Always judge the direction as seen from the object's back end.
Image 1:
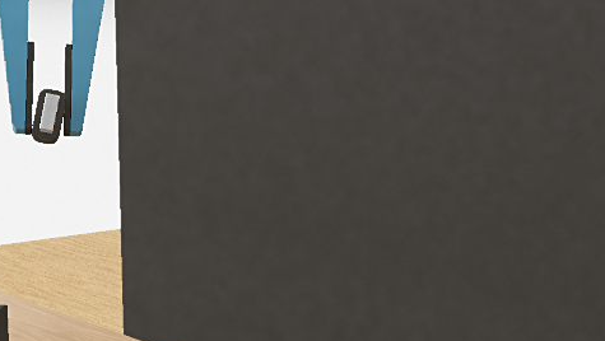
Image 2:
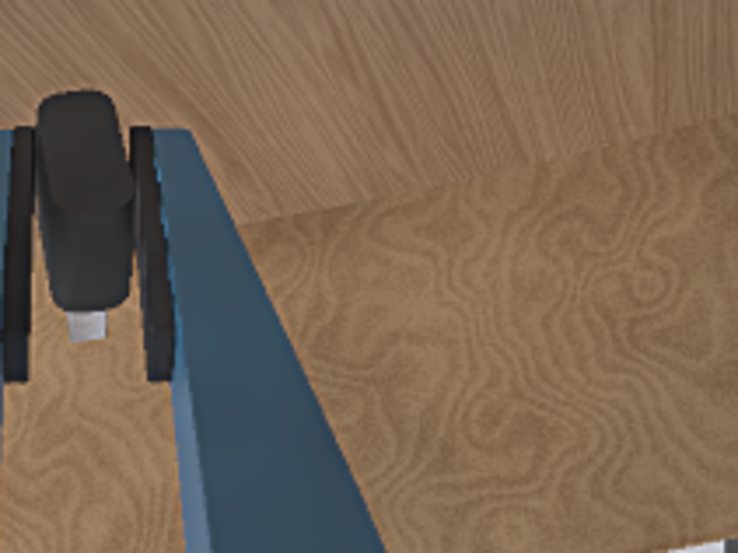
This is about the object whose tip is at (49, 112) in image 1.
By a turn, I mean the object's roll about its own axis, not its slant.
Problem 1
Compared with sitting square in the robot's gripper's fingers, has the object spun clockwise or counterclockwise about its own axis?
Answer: counterclockwise
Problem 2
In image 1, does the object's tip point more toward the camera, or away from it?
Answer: toward
